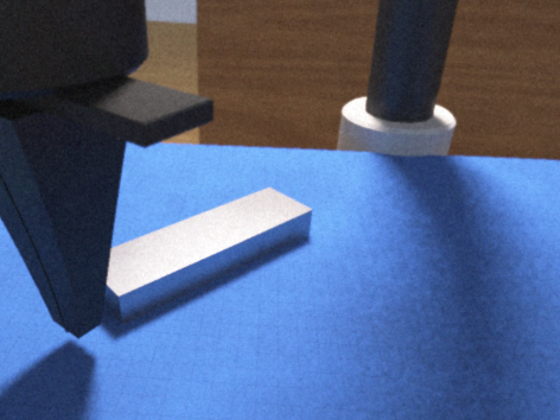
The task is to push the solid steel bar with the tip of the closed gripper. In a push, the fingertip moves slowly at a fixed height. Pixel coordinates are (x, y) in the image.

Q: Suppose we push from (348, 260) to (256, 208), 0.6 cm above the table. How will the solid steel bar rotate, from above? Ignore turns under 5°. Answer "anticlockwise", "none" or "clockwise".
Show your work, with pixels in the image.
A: In the image, it goes mostly left.
The center of mass is at (207, 245).
The push's line passes above the center of mass.
Pushing left, above the center of mass, turns it counterclockwise.
Answer: anticlockwise
